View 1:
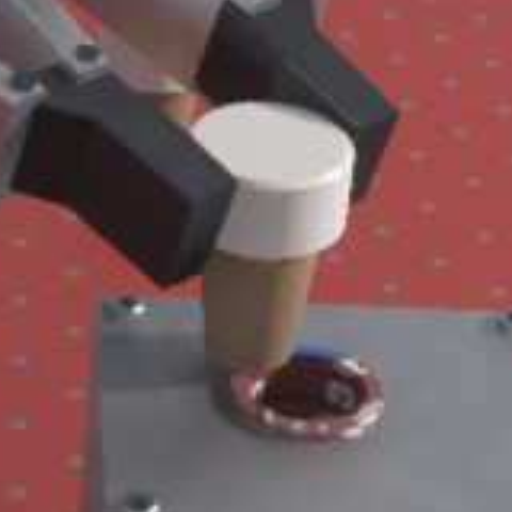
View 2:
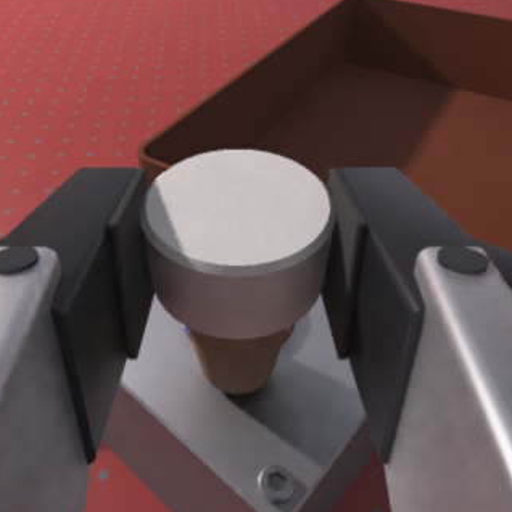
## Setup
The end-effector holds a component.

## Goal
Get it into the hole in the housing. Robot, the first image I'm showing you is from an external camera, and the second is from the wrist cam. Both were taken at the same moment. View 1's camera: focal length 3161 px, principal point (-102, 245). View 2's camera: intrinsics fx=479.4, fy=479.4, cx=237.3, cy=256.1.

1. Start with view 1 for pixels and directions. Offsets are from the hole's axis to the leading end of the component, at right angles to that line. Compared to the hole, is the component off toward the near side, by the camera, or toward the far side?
Toward the far side, 10 mm.
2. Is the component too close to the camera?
No.
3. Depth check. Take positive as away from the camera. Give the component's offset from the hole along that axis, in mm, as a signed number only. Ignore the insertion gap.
+10
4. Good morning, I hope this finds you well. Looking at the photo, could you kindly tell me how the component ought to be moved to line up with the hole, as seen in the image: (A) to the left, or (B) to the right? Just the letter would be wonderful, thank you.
B
